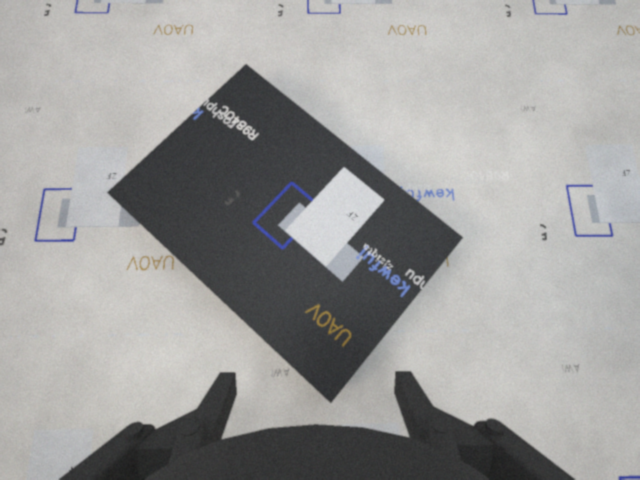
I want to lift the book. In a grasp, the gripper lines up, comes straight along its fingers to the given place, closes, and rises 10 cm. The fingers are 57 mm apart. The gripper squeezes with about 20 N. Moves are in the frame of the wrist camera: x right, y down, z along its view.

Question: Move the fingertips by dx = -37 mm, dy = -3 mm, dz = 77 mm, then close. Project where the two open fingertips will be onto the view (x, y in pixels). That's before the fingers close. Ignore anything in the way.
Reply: (209, 320) and (302, 319)

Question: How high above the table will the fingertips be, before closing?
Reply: 8 mm

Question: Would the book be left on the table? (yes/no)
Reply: yes
